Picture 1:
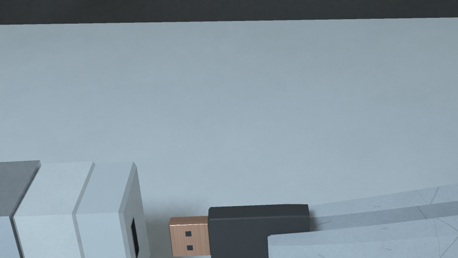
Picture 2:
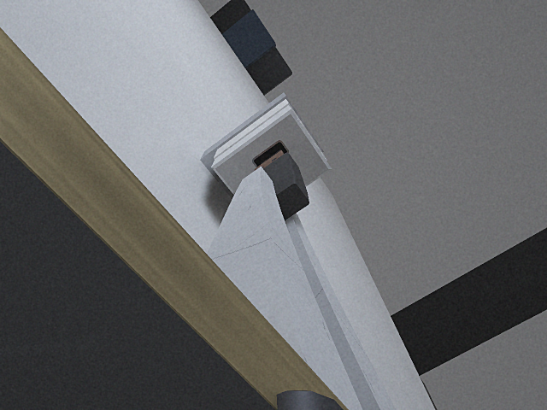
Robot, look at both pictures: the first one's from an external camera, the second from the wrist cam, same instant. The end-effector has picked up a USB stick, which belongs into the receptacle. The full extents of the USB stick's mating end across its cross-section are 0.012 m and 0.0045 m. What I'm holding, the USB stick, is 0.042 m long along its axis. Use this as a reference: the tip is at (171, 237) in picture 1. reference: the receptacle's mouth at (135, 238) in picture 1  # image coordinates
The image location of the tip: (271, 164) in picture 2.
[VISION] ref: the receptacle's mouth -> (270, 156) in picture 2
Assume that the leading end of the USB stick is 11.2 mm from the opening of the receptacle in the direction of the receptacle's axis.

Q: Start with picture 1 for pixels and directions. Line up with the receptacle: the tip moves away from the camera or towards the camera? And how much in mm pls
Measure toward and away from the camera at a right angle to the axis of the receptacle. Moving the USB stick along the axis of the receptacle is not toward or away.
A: Towards, 0.2 mm

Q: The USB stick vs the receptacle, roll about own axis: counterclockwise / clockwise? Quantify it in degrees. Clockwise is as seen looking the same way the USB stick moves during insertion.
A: 0°

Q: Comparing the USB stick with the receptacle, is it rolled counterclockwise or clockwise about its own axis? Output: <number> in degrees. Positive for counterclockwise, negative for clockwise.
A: 0
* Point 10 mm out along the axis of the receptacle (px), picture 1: (167, 236)
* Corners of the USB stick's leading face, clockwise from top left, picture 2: (253, 169), (281, 149), (288, 160), (261, 179)
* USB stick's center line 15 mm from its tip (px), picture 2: (272, 177)
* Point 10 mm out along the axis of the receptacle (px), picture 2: (271, 163)
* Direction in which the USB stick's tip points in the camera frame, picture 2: [-0.03, -0.38, 0.93]
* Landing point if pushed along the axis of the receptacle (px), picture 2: (270, 156)
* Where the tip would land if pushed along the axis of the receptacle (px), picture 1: (135, 238)
